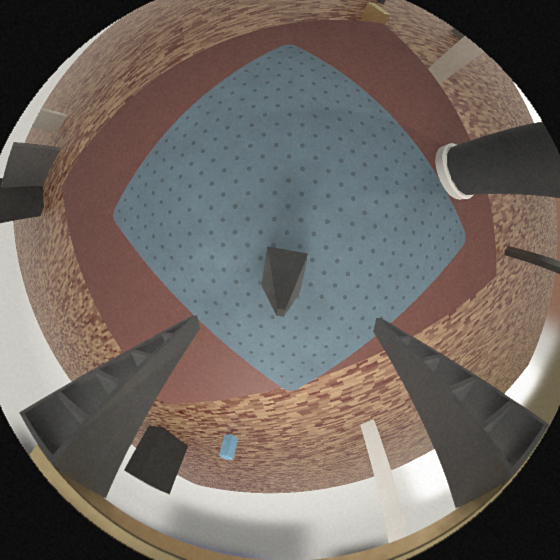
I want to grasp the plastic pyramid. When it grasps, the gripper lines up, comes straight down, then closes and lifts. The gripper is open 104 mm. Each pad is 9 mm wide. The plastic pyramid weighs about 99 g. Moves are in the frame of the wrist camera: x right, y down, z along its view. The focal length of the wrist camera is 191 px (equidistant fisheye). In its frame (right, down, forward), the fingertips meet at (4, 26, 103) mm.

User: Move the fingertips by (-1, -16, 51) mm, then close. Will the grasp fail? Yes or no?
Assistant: No

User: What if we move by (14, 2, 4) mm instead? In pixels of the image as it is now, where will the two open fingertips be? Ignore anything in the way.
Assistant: (222, 326) and (389, 325)

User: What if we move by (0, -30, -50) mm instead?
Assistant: (142, 266) and (438, 269)
